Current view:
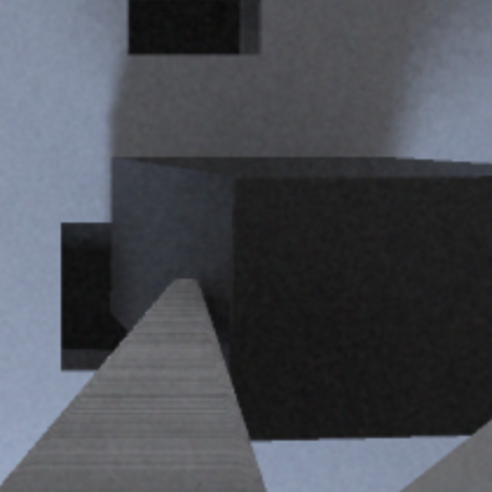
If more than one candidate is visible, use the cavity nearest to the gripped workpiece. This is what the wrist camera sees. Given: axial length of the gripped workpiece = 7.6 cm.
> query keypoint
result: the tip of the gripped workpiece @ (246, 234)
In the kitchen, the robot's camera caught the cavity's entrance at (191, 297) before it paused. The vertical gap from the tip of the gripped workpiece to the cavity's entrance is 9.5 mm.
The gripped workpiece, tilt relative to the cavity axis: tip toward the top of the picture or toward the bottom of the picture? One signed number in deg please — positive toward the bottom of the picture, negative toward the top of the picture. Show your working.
Tip at (246, 234)
50 mm back along its center line: (360, 273)
If it were straight, that would be at (317, 258)
The difference has a component of 15.3 px toward the bottom of the picture
At about 8.88 px/mm, that's 15.3 / 8.88 = 1.7 mm
Its rear end leans asin(1.7 / 50) = 2° that way, so its tip points toward the top of the picture
=> -2
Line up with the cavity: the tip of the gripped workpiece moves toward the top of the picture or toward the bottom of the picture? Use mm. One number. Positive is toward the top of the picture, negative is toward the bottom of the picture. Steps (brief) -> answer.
Tip at (246, 234), cavity at (191, 297)
Gap along the axis ≈ 9.5 mm
Pushed straight in, it lands at (236, 230)
Its miss has a component of 66.2 px toward the top of the picture
Scale that way ≈ 6.07 px/mm
Offset = 66.2 / 6.07 = 10.9 mm
=> -10.9
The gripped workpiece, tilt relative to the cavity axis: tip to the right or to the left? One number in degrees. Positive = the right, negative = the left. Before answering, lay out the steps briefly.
Tip at (246, 234)
50 mm back along its center line: (360, 273)
If it were straight, that would be at (317, 258)
The difference has a component of 43.3 px to the right
At about 8.9 px/mm, that's 43.3 / 8.9 = 4.9 mm
Its rear end leans asin(4.9 / 50) = 6° that way, so its tip points to the left
=> -6
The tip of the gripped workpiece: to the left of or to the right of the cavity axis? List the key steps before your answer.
Tip at (246, 234), cavity at (191, 297)
Gap along the axis ≈ 9.5 mm
Pushed straight in, it lands at (236, 230)
Its miss has a component of 44.3 px to the right
Scale that way ≈ 6.09 px/mm
Offset = 44.3 / 6.09 = 7.3 mm
=> Right
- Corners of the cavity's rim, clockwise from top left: (60, 222), (324, 222), (320, 370), (60, 370)
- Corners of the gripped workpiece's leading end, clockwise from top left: (111, 156), (381, 156), (375, 308), (110, 311)
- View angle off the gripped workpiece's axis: 16 degrees
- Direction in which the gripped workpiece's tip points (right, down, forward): [-0.10, -0.14, 0.98]
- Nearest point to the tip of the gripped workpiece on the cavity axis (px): (198, 303)
